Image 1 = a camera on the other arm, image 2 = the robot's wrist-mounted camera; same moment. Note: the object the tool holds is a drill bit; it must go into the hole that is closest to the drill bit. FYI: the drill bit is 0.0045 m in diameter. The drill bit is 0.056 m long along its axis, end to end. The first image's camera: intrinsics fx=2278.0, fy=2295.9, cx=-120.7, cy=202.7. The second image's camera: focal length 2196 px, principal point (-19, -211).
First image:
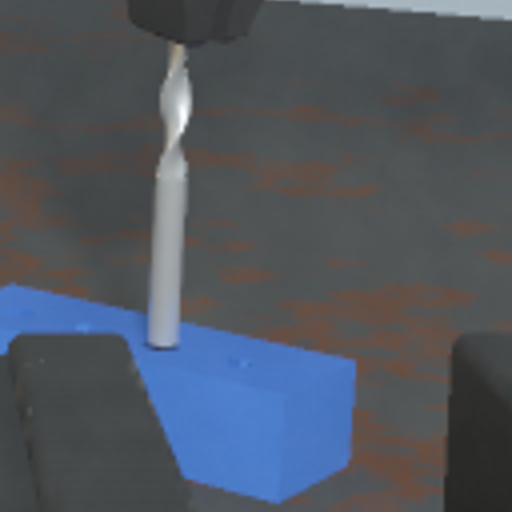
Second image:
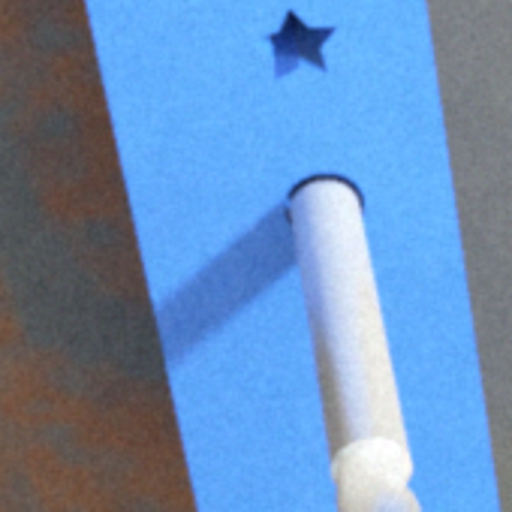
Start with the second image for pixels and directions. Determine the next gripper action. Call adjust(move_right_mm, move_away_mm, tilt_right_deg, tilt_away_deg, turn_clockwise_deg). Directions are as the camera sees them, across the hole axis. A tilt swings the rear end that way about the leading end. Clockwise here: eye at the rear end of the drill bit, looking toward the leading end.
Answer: adjust(0.0, 0.2, 0, 0, 0)
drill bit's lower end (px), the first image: (162, 344)
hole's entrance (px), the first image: (161, 345)
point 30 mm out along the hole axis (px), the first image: (172, 140)
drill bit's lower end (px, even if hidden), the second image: (323, 205)
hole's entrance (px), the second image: (324, 206)
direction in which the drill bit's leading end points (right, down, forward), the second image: [0.03, -0.42, 0.90]
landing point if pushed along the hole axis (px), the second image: (323, 204)
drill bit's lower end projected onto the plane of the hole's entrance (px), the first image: (162, 345)
